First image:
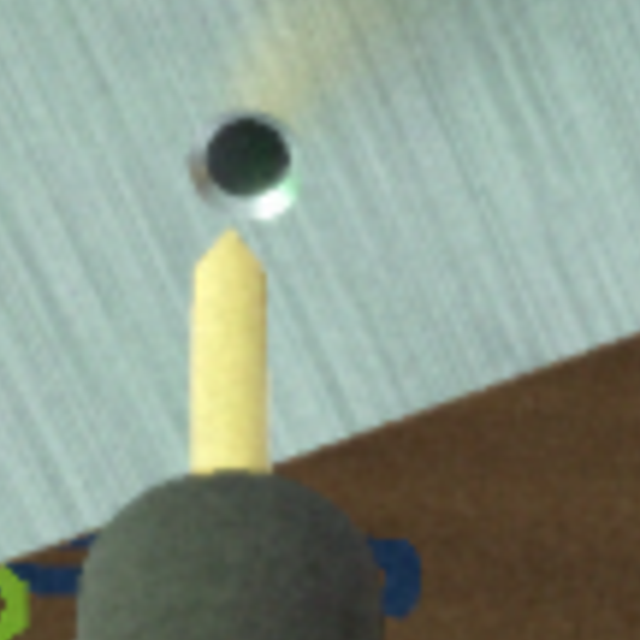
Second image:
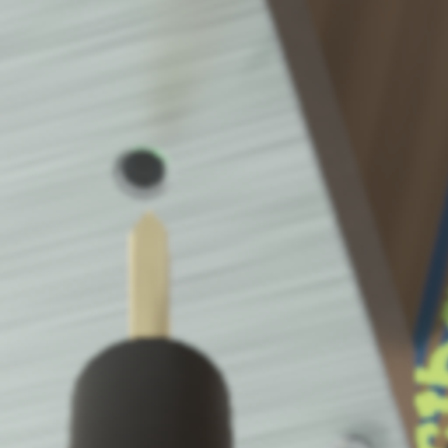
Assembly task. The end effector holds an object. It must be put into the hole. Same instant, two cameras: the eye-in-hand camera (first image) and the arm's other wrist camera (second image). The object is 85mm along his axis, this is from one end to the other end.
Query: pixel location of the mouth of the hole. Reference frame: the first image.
[245, 165]
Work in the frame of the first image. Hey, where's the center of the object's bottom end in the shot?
[230, 233]
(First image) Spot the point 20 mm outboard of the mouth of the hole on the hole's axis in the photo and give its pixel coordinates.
[197, 334]
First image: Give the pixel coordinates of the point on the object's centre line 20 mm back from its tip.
[230, 448]
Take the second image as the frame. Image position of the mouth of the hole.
[143, 173]
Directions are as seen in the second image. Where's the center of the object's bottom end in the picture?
[149, 211]
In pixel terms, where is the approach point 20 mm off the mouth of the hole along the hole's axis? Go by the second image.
[123, 300]
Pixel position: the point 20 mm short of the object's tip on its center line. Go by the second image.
[150, 325]
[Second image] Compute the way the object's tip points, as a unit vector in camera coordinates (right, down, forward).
[0.00, -0.54, 0.84]
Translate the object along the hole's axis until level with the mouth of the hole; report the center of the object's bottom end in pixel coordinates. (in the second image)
[154, 175]
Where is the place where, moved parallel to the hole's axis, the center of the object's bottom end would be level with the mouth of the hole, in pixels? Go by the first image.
[244, 185]
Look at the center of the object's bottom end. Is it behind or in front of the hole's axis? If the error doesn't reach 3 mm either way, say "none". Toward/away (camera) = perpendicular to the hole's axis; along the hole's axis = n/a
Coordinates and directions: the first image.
none
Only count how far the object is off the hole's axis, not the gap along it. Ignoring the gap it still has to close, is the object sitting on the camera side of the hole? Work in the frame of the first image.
No
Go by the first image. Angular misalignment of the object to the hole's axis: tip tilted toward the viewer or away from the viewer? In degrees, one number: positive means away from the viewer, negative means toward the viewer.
-2
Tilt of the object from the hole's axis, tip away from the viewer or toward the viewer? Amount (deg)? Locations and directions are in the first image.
2° toward
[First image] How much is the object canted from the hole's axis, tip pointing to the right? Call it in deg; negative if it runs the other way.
-7
